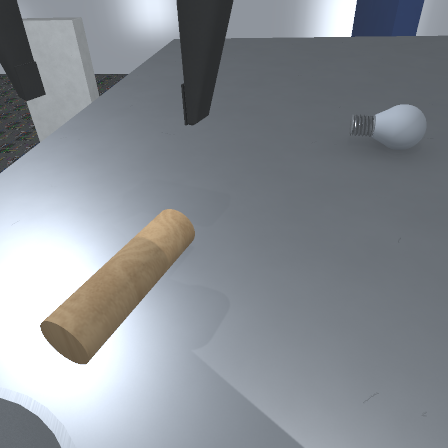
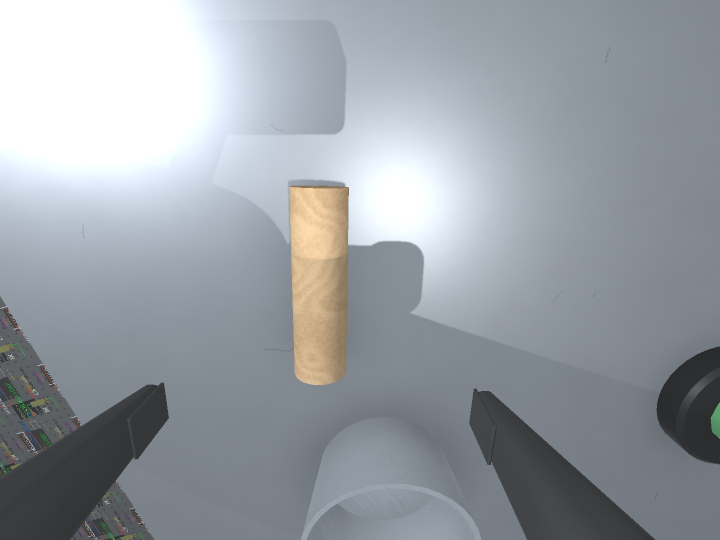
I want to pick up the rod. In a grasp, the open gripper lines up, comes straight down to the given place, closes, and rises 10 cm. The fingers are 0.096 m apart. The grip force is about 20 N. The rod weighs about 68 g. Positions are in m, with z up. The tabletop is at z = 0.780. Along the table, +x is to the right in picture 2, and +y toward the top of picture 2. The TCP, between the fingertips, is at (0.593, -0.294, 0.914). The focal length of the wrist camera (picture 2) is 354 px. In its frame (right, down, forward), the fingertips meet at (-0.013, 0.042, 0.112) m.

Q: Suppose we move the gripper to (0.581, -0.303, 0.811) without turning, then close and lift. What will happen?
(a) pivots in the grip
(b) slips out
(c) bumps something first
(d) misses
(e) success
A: b
